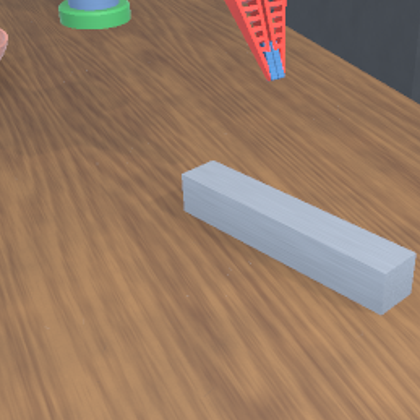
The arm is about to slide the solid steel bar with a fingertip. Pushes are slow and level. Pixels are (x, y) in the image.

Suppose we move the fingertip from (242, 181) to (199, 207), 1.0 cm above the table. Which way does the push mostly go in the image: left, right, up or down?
left

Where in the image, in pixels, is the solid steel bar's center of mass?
(288, 229)

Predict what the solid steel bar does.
It slides, and turns counterclockwise by about 20° (seen from above).
